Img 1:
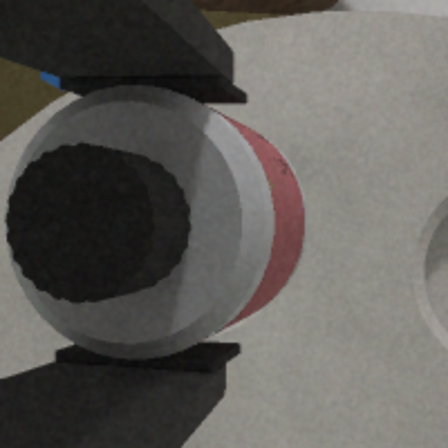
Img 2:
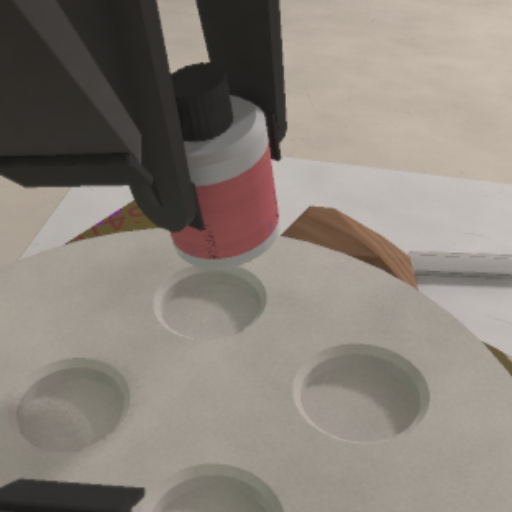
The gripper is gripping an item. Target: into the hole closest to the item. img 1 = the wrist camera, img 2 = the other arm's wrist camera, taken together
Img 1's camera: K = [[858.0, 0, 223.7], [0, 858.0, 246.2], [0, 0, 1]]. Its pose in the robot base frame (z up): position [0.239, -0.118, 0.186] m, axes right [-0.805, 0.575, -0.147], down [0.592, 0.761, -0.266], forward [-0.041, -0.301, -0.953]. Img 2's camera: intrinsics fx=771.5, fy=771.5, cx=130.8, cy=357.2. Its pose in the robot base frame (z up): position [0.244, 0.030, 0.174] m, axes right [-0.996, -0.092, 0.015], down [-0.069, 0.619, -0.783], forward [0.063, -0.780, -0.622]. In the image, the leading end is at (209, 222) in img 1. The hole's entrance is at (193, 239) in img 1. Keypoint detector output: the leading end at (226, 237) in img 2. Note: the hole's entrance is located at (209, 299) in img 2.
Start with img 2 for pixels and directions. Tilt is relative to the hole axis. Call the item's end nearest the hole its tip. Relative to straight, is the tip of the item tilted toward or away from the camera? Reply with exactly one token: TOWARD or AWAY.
AWAY
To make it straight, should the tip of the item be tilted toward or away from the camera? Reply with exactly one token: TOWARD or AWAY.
TOWARD
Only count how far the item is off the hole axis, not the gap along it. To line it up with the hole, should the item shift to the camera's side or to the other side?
the other side
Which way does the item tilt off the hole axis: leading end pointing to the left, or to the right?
right
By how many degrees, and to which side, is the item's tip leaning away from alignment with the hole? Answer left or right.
6 degrees, right
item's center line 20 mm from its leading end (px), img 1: (169, 222)
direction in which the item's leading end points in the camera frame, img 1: [0.23, -0.03, 0.97]
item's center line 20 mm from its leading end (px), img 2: (214, 178)
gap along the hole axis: 0.0270 m
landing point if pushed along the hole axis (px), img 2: (231, 308)
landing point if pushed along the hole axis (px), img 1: (238, 236)
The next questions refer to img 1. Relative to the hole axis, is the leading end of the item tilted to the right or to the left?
right
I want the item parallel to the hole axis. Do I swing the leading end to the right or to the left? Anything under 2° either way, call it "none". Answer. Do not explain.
left
